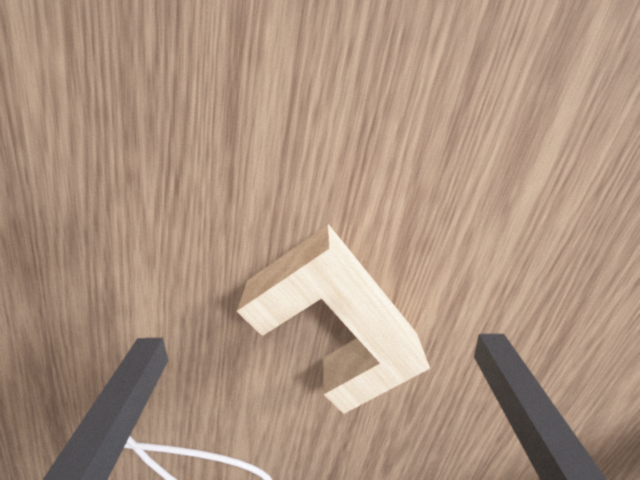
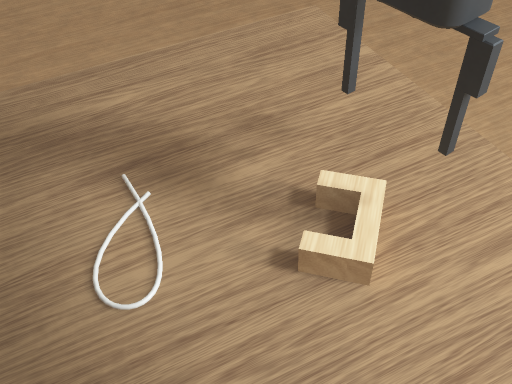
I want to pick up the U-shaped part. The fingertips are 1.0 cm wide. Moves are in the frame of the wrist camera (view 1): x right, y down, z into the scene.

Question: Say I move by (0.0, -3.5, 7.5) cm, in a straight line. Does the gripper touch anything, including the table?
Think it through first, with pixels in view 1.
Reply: Path of the gripper's tip: (320, 347) to (319, 244)
Height above the table: 11.0 cm to 2.8 cm
Nothing is in the way.
Answer: No

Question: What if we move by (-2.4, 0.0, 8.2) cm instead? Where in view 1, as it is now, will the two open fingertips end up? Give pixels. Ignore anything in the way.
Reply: (184, 306) and (372, 304)

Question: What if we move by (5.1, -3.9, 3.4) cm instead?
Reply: (313, 239) and (557, 236)

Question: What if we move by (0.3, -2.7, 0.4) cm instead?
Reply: (179, 271) and (480, 268)

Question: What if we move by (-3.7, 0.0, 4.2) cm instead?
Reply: (125, 322) and (358, 319)

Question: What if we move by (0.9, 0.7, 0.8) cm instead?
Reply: (200, 362) and (492, 358)

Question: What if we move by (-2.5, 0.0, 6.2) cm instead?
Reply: (169, 313) and (378, 311)

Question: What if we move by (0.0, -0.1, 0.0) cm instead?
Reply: (165, 346) and (475, 342)

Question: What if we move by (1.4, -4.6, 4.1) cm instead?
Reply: (234, 223) and (469, 221)
